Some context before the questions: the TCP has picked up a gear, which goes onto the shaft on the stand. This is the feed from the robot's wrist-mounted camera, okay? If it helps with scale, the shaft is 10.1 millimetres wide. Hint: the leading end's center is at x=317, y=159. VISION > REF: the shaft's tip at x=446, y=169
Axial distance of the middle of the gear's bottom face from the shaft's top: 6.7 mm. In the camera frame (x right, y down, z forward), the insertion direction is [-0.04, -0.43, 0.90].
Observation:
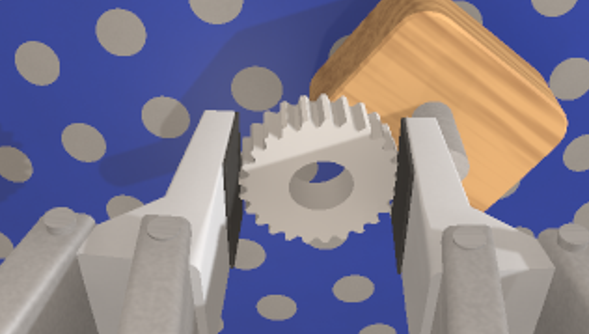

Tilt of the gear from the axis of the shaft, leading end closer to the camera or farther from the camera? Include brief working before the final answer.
Leading end at x=317, y=159
10 mm back along its center line: x=322, y=193
If it were straight, that would be at x=318, y=191
The difference has a component of 2.6 px farther from the camera
At about 4.24 px/mm, that's 2.6 / 4.24 = 0.6 mm
Its tail end leans asin(0.6 / 10) = 3° that way, so its leading end points closer to the camera
Final answer: Closer
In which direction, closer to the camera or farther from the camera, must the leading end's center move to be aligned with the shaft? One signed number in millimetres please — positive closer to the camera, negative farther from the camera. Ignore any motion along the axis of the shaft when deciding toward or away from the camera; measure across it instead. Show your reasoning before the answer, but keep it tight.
Leading end at x=317, y=159, shaft at x=446, y=169
Gap along the axis ≈ 6.7 mm
Pushed straight on, it lands at x=317, y=139
Its miss has a component of 50.4 px closer to the camera
Scale that way ≈ 3.84 px/mm
Offset = 50.4 / 3.84 = 13.1 mm
Final answer: -13.1
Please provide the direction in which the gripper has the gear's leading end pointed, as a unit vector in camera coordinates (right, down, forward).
[-0.11, -0.47, 0.88]
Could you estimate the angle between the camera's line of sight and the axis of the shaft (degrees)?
39°
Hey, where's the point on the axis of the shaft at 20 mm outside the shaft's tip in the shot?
x=464, y=232
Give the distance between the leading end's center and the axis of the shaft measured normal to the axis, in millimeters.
28.8 mm
